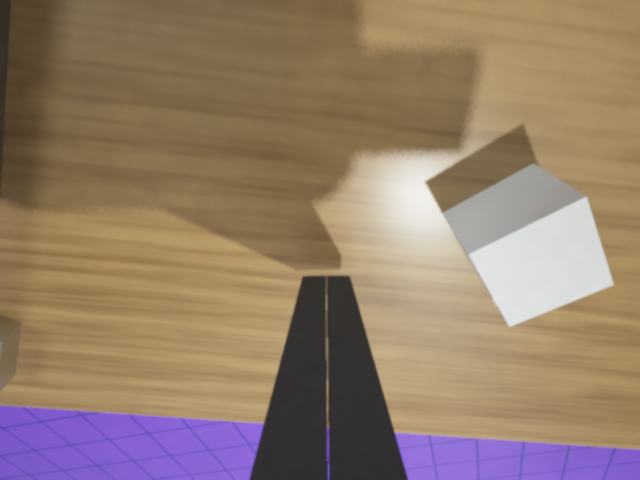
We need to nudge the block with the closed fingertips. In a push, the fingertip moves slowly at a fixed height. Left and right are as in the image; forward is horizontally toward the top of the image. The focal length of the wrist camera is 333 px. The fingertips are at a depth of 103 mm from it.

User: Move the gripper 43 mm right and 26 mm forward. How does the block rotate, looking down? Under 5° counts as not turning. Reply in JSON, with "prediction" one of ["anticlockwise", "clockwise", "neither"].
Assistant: {"prediction": "clockwise"}

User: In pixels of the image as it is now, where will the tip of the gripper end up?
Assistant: [488, 204]

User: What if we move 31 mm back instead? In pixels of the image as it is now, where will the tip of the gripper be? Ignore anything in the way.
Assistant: [325, 348]

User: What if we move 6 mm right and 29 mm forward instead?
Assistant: [351, 193]
